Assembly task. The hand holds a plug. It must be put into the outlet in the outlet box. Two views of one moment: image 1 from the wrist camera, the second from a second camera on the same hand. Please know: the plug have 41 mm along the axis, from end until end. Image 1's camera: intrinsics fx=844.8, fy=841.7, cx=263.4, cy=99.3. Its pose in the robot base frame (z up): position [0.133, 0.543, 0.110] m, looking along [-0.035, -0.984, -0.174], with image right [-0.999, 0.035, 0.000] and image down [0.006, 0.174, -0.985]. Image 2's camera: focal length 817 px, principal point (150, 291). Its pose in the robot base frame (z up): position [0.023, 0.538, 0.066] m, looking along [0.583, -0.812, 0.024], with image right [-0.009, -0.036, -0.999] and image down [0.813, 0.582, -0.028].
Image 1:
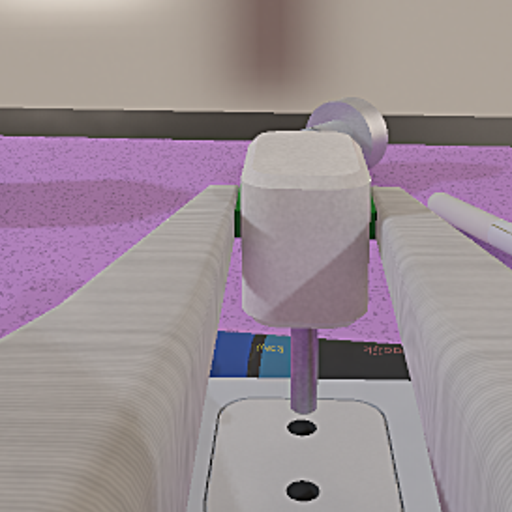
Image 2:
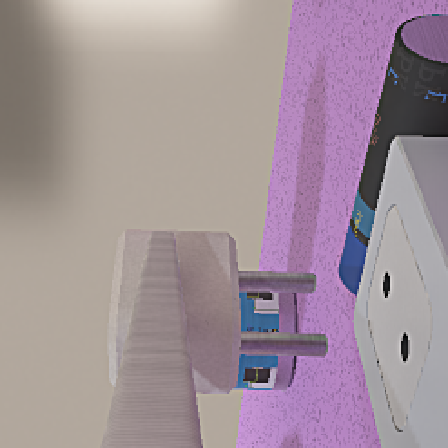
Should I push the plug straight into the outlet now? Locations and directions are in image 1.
Yes. It's lined up and straight, so push it straight in.
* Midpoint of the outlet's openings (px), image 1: (302, 457)
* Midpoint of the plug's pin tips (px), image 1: (303, 380)
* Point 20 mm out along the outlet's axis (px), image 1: (303, 352)
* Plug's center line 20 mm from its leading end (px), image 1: (303, 271)
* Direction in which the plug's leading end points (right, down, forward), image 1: [0.00, 0.98, 0.17]
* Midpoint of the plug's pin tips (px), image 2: (320, 312)
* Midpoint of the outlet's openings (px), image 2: (395, 314)
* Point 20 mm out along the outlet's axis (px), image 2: (294, 311)
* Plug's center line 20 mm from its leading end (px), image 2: (220, 309)
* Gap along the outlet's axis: 1.48 cm
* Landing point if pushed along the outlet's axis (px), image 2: (395, 314)
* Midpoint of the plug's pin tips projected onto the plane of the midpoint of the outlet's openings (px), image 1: (302, 457)
